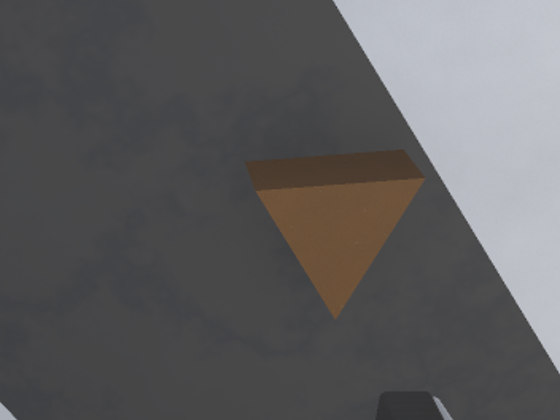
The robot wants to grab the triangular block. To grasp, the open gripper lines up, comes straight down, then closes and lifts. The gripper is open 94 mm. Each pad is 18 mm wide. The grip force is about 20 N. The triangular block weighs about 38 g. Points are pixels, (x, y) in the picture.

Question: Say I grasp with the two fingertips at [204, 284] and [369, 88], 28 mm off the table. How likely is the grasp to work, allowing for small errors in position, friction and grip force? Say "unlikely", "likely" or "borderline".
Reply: unlikely
